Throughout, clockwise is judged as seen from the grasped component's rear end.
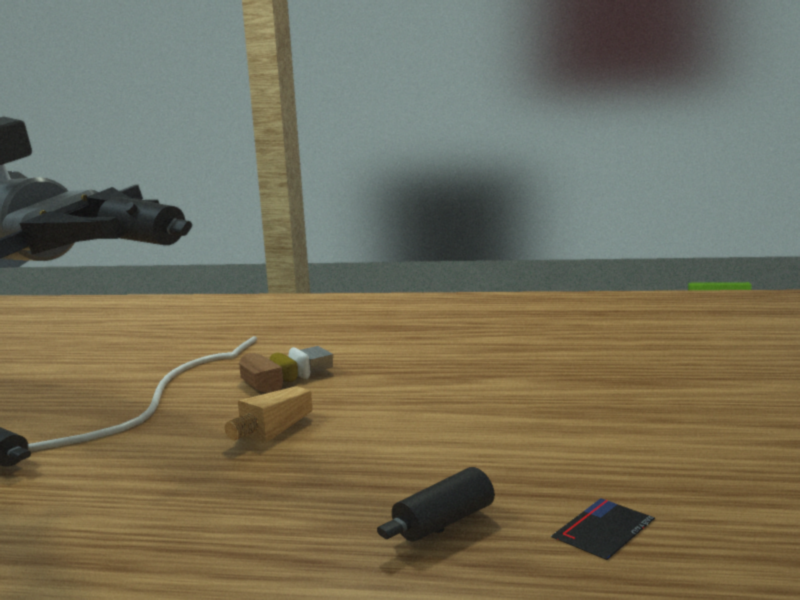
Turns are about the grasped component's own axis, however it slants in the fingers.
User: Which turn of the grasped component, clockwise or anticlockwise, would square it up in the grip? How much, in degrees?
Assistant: 31° anticlockwise
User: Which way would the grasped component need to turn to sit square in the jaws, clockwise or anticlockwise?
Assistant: Anticlockwise
